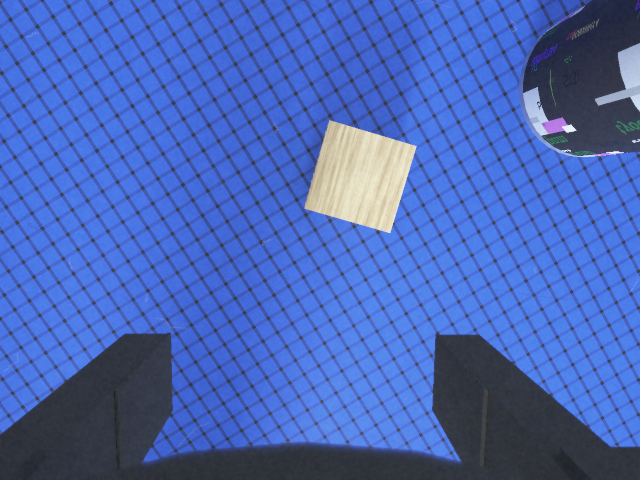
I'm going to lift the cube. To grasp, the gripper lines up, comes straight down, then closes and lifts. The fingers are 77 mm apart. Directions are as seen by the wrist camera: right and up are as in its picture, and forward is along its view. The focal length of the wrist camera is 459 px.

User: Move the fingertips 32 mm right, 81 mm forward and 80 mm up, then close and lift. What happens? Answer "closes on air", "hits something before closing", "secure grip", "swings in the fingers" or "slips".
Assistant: secure grip

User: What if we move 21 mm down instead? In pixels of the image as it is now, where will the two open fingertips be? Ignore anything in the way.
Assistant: (172, 443) and (433, 443)

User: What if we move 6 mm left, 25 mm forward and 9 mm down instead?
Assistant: (178, 375) and (399, 376)
